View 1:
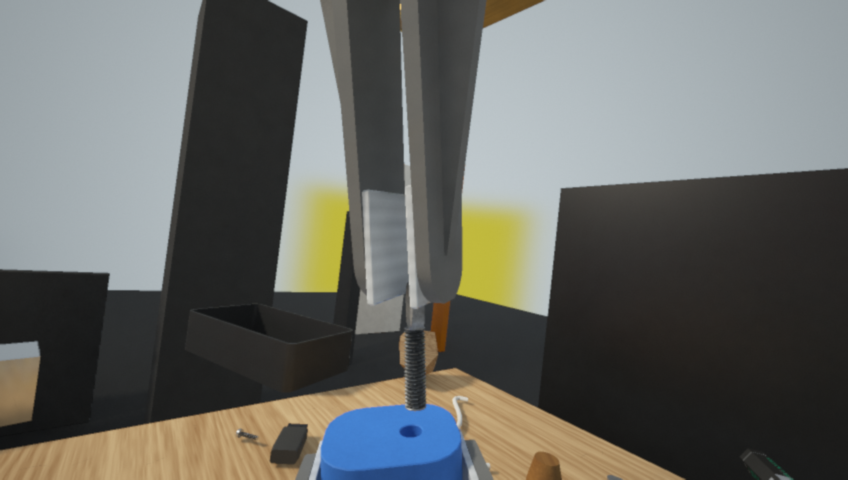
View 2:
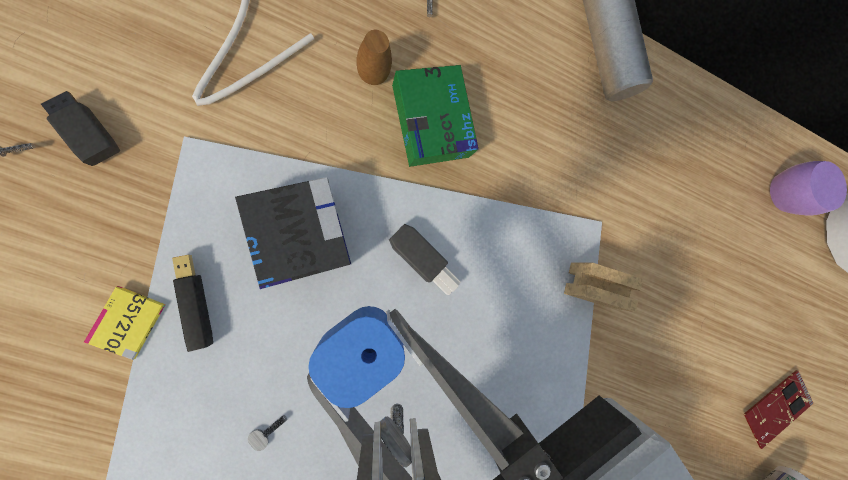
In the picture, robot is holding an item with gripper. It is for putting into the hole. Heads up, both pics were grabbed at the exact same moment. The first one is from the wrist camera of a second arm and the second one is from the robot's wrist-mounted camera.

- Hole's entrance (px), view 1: (411, 430)
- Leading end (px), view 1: (415, 407)
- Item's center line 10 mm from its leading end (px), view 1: (414, 350)
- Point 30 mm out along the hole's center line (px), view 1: (407, 295)
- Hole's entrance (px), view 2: (369, 356)
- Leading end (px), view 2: (396, 410)
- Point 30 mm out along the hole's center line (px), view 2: (362, 400)
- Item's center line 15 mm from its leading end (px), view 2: (396, 435)
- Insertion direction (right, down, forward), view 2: [-0.11, -0.03, 0.99]
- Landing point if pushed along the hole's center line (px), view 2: (395, 390)
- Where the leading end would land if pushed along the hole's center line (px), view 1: (417, 475)
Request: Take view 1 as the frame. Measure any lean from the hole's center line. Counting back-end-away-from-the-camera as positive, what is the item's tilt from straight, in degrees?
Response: 6 degrees
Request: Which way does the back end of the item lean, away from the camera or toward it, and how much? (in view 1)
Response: Away from the camera, 6 degrees.
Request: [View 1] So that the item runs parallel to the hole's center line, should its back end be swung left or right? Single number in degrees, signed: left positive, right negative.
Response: 1
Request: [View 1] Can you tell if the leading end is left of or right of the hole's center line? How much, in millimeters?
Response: 1.0 mm right
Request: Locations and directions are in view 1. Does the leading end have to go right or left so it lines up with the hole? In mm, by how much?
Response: 1.0 mm left
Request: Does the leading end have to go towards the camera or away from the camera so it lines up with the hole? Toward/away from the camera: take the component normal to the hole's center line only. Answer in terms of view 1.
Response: Away
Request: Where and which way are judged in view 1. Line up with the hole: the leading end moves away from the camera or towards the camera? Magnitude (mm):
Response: 14.8 mm away
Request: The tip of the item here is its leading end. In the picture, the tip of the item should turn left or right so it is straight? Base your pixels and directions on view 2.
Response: left
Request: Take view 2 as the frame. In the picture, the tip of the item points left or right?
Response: right
